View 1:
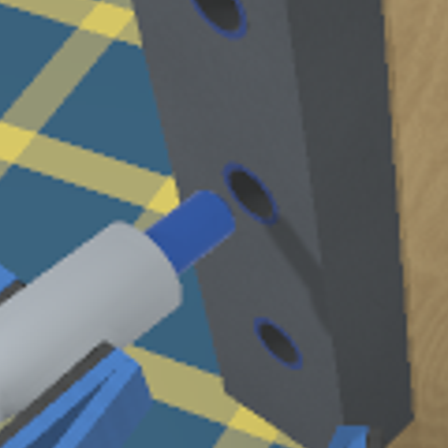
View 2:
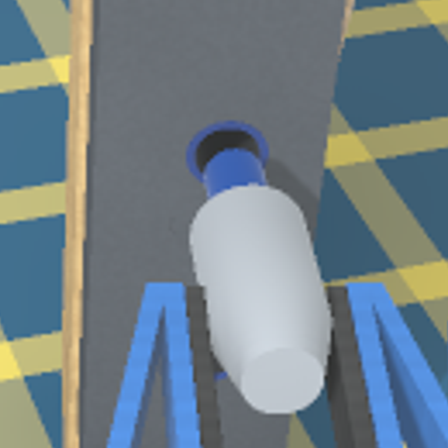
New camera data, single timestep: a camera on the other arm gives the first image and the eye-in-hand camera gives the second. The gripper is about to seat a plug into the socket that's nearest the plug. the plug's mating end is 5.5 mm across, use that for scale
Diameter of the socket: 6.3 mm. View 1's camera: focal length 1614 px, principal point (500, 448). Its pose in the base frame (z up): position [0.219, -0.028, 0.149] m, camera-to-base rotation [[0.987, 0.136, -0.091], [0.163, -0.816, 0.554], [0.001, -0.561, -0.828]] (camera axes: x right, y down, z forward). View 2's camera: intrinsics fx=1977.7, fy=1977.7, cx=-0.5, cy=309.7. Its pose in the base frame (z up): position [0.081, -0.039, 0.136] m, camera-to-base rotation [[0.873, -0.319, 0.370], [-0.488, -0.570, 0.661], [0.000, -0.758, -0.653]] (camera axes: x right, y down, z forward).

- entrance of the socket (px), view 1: (250, 194)
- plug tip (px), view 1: (220, 208)
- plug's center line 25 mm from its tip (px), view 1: (37, 347)
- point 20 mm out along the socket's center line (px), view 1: (112, 310)
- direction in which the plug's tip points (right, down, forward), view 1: [0.60, -0.60, 0.53]
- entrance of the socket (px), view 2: (227, 154)
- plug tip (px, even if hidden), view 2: (232, 169)
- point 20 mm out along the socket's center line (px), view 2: (248, 290)
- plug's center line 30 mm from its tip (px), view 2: (277, 362)
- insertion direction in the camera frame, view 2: [-0.01, -0.65, 0.76]
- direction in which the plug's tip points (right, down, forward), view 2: [-0.03, -0.58, 0.82]
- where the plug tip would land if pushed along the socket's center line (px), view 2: (228, 142)
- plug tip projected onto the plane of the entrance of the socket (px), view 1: (249, 184)
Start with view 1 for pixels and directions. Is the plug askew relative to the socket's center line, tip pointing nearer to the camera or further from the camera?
further
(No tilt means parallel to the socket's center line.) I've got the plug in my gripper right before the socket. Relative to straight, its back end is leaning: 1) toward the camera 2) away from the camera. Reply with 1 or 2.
1
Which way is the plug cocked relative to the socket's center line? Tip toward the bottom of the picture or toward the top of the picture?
down
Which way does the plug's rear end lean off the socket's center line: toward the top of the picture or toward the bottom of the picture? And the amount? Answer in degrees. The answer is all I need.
up, 2 degrees
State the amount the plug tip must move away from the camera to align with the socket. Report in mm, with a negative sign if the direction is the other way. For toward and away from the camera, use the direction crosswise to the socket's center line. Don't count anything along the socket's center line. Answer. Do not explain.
1
